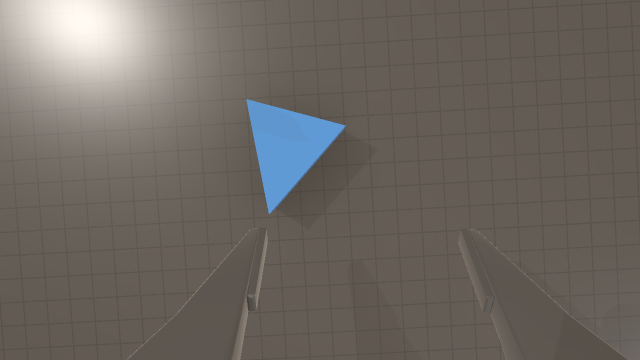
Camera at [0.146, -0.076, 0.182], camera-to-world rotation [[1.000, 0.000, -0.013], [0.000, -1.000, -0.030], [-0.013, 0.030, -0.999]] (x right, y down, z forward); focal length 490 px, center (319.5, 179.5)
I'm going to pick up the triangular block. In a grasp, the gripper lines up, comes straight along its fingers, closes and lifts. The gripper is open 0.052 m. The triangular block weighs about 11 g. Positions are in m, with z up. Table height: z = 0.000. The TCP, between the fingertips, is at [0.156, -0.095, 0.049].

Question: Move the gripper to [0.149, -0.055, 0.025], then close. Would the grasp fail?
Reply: Yes

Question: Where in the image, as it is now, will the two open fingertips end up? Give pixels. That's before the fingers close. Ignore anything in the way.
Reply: [254, 101] and [418, 101]

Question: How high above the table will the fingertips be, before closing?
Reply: 0.025 m
